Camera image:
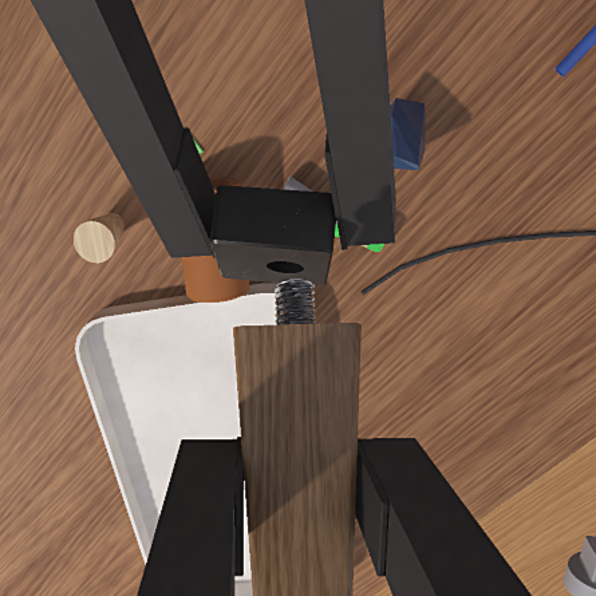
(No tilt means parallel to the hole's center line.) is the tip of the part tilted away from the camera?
yes

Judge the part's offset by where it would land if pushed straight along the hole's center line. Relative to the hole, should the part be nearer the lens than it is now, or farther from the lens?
Farther

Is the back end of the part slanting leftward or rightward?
It slants rightward.

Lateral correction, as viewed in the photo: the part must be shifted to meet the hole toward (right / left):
Left

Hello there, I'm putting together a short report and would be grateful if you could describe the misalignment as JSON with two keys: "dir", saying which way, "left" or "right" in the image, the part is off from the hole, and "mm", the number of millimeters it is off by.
{"dir": "right", "mm": 3}

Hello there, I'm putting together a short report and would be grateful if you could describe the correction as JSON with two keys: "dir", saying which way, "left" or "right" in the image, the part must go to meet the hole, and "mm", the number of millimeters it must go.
{"dir": "left", "mm": 3}
